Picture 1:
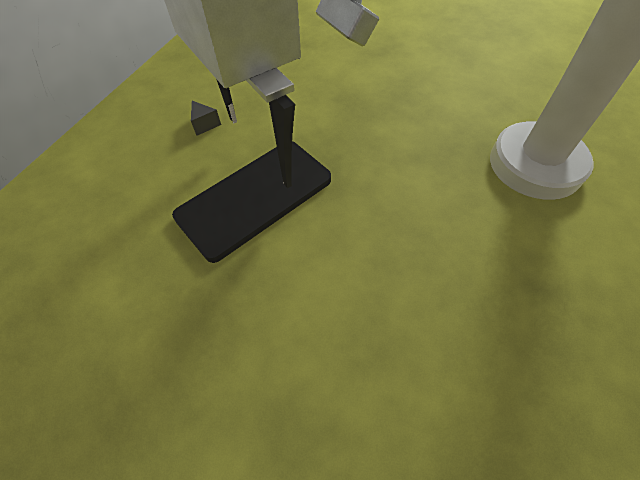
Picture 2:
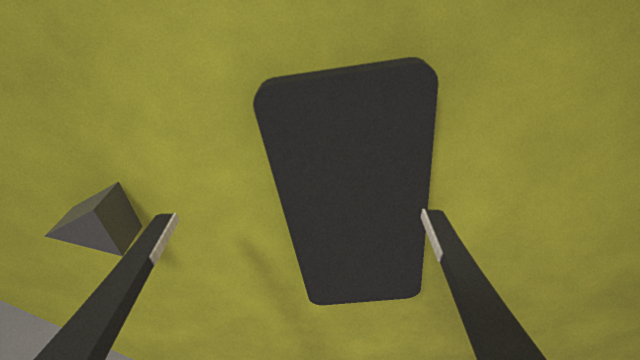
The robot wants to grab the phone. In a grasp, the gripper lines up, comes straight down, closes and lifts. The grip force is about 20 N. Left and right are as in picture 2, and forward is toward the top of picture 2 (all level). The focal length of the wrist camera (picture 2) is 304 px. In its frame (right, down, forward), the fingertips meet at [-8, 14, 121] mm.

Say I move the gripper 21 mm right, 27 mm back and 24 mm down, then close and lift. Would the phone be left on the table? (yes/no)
no

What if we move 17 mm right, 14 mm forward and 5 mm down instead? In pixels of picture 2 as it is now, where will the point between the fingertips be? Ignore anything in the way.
[343, 177]

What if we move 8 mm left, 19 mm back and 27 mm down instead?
[287, 206]
